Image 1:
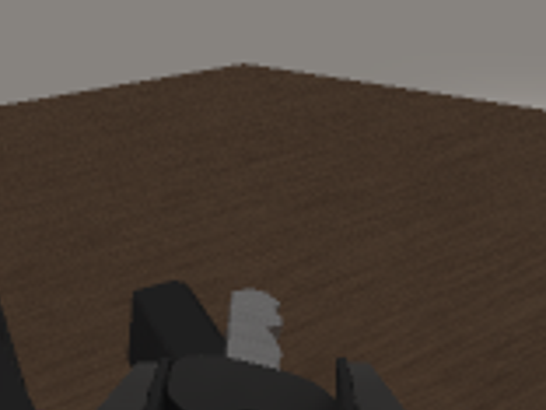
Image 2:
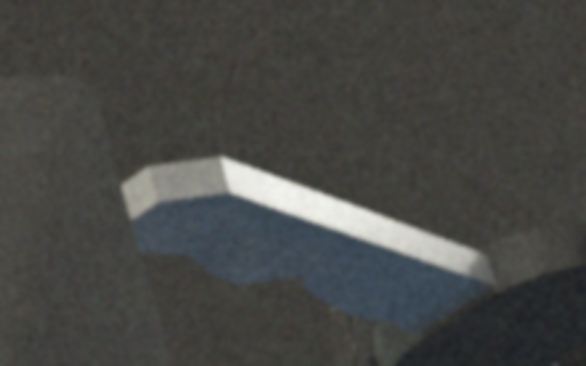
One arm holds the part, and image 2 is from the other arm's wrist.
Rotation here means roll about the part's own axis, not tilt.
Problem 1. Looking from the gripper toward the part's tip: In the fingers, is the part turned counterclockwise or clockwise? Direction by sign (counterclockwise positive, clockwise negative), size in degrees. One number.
-14.7
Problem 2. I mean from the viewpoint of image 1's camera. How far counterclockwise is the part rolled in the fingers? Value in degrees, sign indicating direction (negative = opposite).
-14.7
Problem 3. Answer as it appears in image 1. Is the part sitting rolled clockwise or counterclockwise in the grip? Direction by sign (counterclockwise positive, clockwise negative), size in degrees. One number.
-14.7
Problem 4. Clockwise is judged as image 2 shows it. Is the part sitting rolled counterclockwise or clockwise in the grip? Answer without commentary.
Counterclockwise
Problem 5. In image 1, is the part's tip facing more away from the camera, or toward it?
Away
